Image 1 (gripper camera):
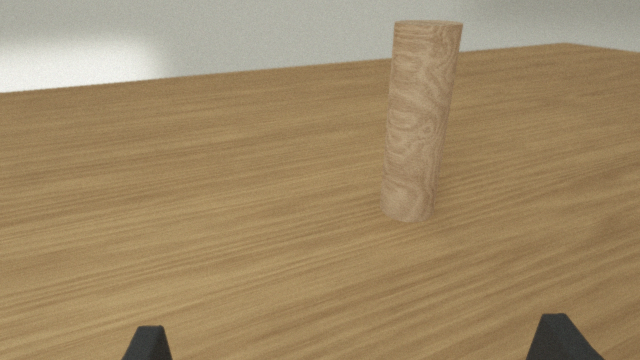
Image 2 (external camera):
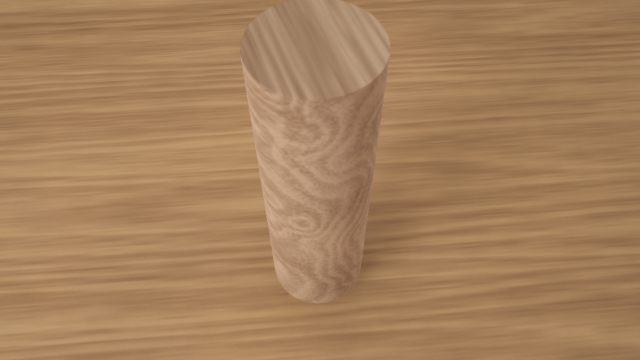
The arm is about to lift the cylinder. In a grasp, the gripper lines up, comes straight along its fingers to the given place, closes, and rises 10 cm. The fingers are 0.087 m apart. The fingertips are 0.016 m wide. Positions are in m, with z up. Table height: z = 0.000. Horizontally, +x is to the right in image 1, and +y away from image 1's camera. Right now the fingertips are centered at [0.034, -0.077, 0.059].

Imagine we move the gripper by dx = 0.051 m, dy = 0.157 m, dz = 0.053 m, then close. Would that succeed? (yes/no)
yes

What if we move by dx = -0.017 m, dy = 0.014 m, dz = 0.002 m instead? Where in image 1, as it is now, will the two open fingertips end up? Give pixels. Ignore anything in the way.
[127, 301] and [446, 292]

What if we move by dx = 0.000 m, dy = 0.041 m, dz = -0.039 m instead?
[228, 329] and [453, 322]

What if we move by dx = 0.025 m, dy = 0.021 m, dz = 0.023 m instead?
[279, 222] and [606, 215]
